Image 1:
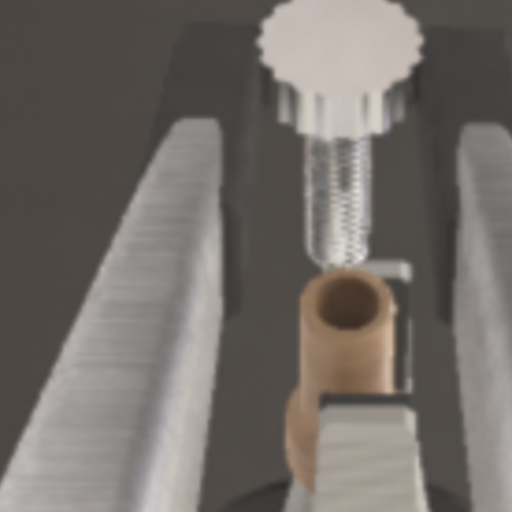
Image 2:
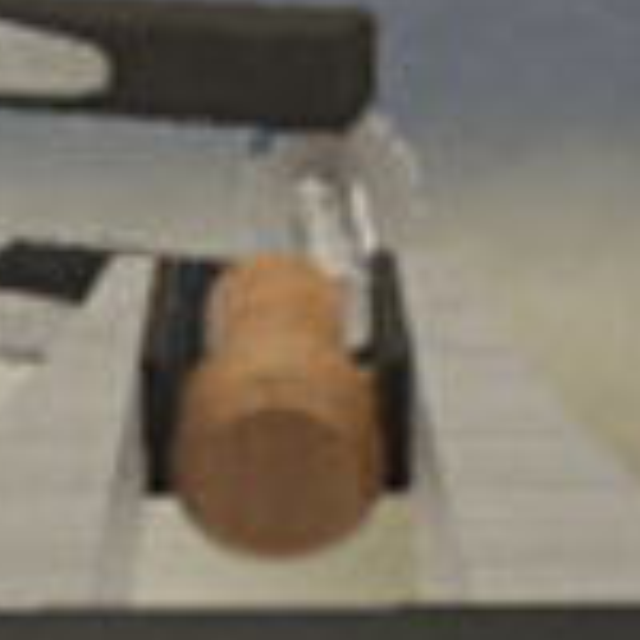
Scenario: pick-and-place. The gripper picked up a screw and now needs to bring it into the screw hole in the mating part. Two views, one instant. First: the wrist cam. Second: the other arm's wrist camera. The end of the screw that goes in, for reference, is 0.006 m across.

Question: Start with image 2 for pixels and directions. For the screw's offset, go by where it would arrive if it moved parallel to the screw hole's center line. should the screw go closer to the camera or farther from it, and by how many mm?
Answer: closer to the camera, 1.2 mm

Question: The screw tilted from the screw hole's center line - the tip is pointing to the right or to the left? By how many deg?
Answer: 0°

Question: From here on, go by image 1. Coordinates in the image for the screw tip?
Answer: [337, 245]

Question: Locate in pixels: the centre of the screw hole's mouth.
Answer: [347, 302]

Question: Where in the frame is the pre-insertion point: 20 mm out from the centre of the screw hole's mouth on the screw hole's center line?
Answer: [350, 151]

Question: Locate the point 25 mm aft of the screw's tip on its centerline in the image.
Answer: [340, 49]

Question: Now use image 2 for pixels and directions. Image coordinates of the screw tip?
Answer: [339, 309]

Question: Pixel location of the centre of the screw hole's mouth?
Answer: [275, 313]

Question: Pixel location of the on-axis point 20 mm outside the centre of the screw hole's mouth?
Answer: [274, 212]

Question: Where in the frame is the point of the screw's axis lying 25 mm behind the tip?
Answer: [328, 190]

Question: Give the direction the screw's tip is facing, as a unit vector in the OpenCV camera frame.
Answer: [-0.01, 0.39, -0.92]

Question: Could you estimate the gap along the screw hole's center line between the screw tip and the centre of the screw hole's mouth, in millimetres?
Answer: 2.9 mm

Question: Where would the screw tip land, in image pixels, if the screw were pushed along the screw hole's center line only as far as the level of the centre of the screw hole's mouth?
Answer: [341, 326]

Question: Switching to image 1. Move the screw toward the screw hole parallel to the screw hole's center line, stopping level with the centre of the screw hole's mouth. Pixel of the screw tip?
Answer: [337, 266]

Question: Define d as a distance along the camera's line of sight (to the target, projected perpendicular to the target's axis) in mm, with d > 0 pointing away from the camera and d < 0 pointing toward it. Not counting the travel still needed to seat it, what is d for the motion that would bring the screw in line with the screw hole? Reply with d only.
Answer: -4.3

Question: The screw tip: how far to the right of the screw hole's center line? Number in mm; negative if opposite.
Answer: -1.0

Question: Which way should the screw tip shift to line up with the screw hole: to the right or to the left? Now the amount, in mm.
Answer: right, 1.0 mm
